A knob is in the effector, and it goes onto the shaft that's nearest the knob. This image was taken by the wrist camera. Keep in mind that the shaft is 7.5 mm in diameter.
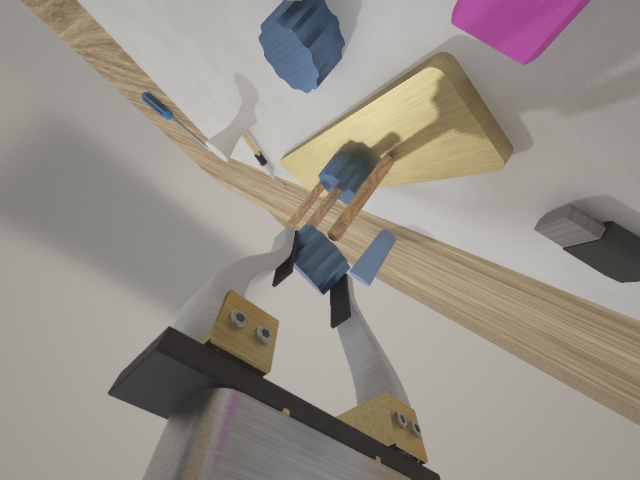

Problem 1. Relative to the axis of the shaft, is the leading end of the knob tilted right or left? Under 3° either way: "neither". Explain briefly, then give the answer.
Leading end at (327,246)
20 mm back along its center line: (301,272)
If it were straight, that would be at (306,276)
The difference has a component of 6.4 px left
At about 1.88 px/mm, that's 6.4 / 1.88 = 3.4 mm
Its tail end leans asin(3.4 / 20) = 10° that way, so its leading end points right
Answer: Right
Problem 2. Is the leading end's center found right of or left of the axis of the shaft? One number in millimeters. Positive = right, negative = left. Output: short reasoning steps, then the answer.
Leading end at (327,246), shaft at (331,239)
Gap along the axis ≈ 4.4 mm
Pushed straight on, it lands at (332,240)
Its miss has a component of 1.5 px right
Scale that way ≈ 1.83 px/mm
Offset = 1.5 / 1.83 = 0.8 mm
Answer: 0.8
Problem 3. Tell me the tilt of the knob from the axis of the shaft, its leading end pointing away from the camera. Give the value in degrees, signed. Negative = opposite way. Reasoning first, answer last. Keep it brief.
If it were straight, the knob would be seen about 80° from end-on
It's seen about 79° from end-on
Its tail end leans 80 - 79 = 1° toward the camera, so its leading end points away from the camera
Answer: 1
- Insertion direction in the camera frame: [0.58, -0.79, 0.18]
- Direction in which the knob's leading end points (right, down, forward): [0.71, -0.68, 0.18]
